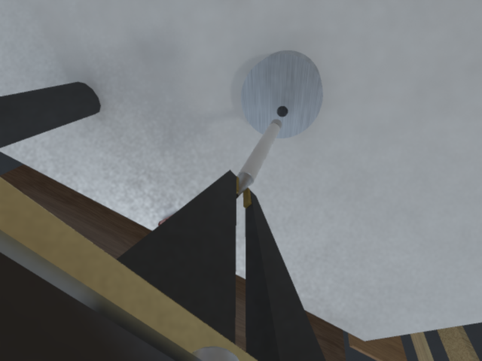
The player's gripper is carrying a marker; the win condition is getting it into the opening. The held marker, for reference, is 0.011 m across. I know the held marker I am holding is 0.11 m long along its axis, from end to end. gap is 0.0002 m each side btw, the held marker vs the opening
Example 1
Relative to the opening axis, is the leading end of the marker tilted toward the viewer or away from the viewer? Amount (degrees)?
2° toward

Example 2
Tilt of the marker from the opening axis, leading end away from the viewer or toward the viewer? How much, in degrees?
2° toward

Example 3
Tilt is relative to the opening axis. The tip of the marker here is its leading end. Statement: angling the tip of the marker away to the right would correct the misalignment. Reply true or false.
false

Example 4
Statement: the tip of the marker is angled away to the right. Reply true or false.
true

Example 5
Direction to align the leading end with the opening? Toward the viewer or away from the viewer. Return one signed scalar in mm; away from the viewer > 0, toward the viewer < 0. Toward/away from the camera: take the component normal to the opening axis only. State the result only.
-4.4

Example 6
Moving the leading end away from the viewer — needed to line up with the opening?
No
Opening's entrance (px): (282, 111)
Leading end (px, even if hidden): (276, 124)
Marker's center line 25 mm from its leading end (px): (270, 135)
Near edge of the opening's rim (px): (284, 106)
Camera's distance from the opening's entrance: 22.3 cm

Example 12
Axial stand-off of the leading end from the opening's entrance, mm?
Unclear from this far: roughly 8 to 31 mm. A closer look would settle it.
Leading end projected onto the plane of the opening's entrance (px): (279, 115)
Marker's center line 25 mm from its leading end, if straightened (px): (272, 135)
